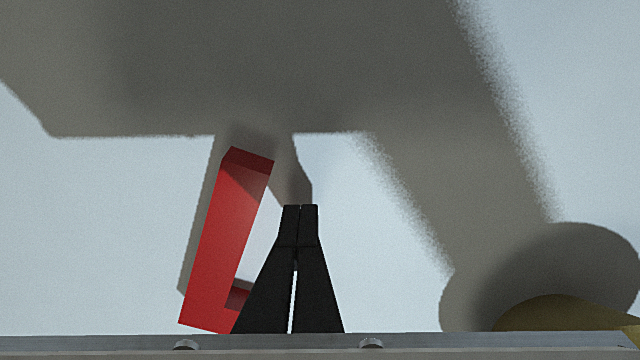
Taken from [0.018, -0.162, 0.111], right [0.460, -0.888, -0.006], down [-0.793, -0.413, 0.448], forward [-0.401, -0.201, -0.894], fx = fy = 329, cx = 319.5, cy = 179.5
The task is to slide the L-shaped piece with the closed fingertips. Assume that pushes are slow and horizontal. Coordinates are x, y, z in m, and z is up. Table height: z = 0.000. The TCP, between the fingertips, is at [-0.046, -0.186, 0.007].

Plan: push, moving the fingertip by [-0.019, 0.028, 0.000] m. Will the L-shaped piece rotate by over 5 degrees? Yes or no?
Yes
